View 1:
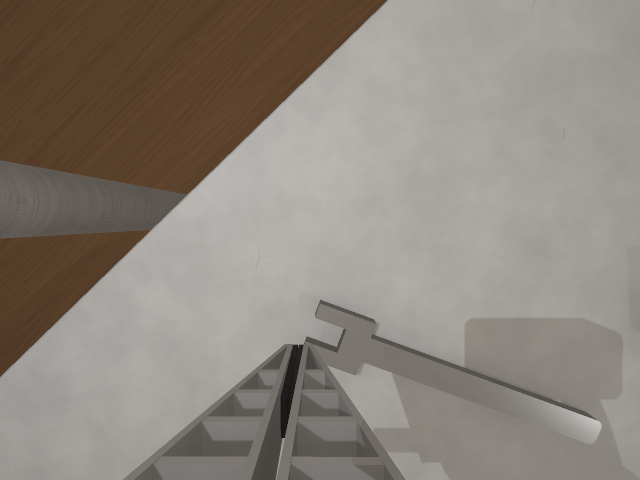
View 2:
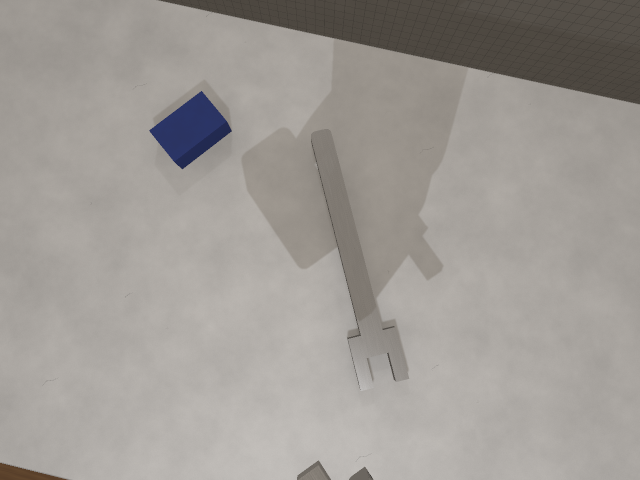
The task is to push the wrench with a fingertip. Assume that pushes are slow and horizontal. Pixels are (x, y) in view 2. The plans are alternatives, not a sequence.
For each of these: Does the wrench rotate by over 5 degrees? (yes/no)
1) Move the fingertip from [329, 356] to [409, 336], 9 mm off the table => yes
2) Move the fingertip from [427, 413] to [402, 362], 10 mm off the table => no
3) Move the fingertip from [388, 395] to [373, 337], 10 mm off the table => no
